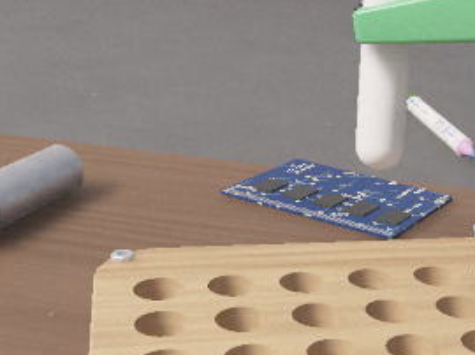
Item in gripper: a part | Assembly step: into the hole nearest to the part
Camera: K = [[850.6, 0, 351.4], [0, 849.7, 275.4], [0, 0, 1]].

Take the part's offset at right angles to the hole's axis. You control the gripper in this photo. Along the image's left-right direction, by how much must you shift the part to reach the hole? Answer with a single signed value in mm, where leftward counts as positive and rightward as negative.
-4.5 mm
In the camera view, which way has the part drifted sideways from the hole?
To the left
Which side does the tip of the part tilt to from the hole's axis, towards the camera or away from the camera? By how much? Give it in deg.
7° towards
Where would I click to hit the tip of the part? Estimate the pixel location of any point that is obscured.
(378, 168)
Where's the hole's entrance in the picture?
(391, 310)
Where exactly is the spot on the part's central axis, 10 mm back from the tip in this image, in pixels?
(382, 110)
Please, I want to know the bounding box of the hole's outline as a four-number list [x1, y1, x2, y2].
[365, 299, 416, 323]
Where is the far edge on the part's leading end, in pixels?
(378, 166)
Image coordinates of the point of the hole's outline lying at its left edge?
(365, 308)
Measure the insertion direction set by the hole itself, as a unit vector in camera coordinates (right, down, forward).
[-0.07, 0.91, 0.42]
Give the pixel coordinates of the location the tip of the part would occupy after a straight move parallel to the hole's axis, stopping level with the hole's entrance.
(366, 308)
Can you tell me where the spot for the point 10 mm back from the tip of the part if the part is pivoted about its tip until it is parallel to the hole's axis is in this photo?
(383, 112)
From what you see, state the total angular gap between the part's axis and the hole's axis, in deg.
7
